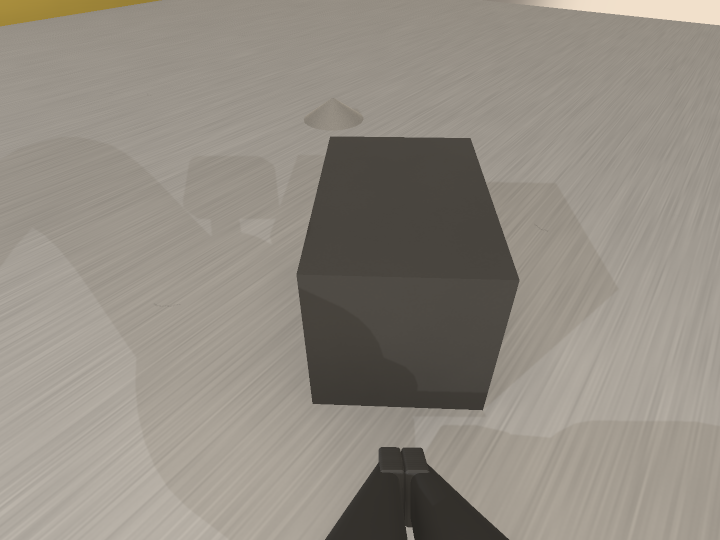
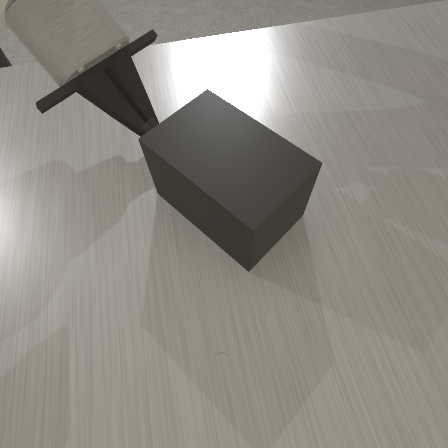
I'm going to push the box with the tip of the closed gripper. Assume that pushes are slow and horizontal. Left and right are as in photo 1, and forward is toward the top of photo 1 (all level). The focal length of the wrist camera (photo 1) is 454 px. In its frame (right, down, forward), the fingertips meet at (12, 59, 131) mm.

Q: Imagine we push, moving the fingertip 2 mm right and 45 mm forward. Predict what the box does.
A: It slides along with almost no turn.
